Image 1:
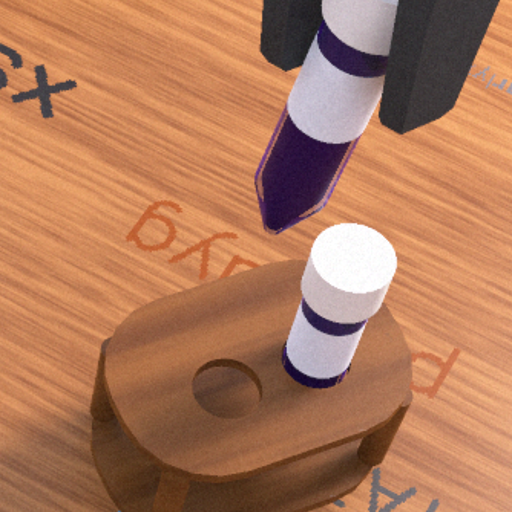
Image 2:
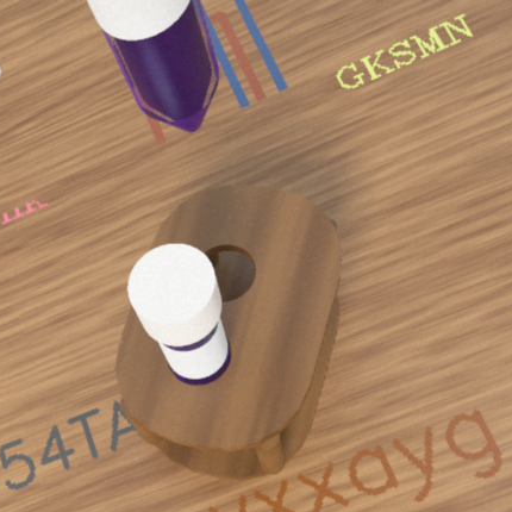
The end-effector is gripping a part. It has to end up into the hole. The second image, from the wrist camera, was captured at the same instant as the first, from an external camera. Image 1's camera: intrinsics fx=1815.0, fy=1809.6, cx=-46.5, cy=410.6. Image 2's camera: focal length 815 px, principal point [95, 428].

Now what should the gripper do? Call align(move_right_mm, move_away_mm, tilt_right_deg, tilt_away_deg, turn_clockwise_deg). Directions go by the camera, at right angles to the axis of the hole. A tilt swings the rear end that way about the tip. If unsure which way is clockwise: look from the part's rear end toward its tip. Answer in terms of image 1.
align(0.6, -0.4, -5, -3, 0)
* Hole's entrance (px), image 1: [227, 388]
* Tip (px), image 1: [272, 227]
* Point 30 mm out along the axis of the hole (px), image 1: [257, 290]
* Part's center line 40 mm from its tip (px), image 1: [358, 44]
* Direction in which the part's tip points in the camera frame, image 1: [-0.13, 0.51, 0.85]
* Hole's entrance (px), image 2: [223, 273]
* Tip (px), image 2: [191, 123]
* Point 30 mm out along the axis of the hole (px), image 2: [202, 186]
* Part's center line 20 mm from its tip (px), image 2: [157, 31]
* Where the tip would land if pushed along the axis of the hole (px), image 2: [227, 272]
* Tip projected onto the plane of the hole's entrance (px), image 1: [224, 385]
